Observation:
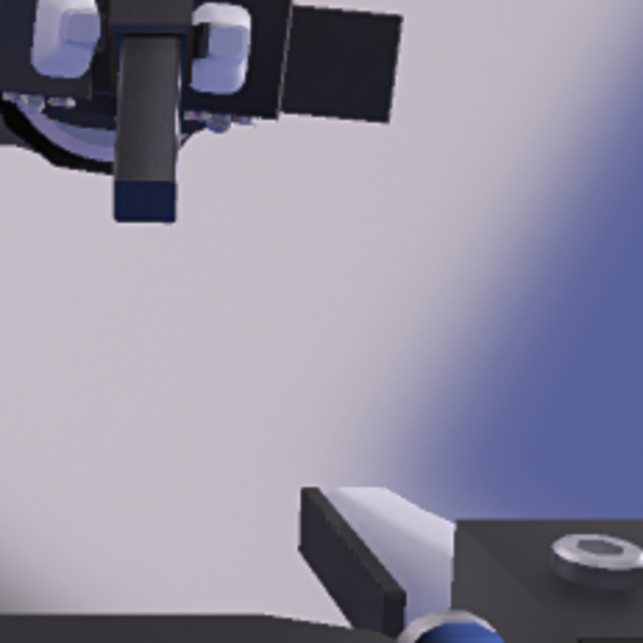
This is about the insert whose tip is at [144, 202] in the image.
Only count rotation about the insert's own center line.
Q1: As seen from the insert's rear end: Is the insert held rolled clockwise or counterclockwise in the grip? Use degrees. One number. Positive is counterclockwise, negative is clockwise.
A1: -8
